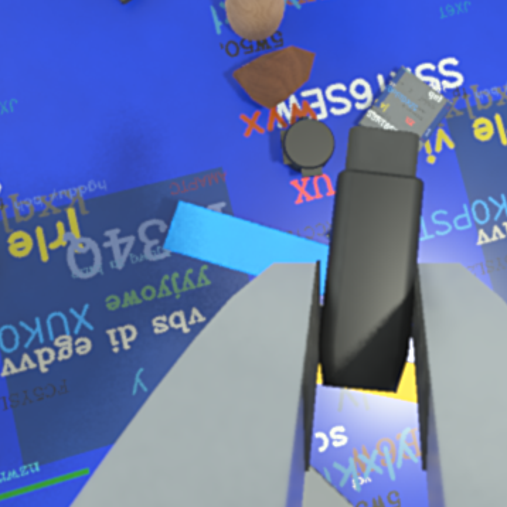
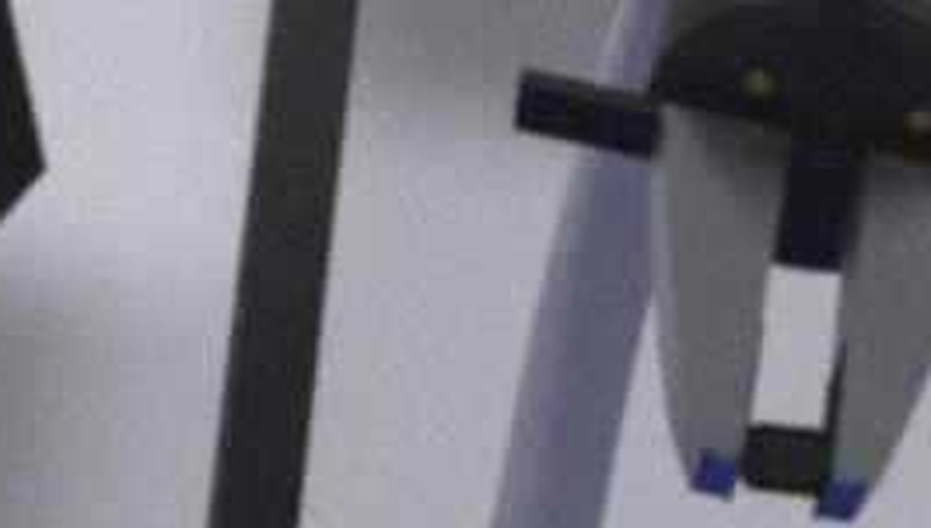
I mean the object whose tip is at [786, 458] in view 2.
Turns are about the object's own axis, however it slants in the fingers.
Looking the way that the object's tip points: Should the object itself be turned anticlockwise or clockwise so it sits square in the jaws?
Anticlockwise
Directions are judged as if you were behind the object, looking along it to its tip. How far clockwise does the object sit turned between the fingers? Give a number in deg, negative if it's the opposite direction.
5
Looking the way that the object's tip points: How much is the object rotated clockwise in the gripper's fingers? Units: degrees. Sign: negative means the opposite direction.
5
